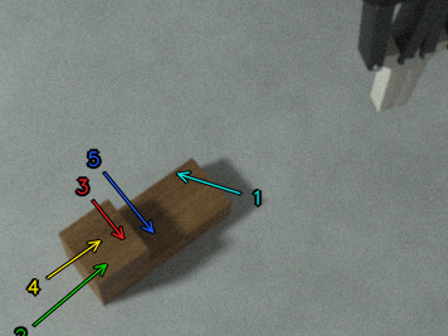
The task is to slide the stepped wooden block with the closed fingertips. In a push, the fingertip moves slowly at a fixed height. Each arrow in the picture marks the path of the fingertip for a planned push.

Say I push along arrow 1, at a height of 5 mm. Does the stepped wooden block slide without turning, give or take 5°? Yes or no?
No

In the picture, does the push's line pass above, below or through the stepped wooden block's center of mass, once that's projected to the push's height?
Above it

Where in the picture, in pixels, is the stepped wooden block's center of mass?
[135, 235]
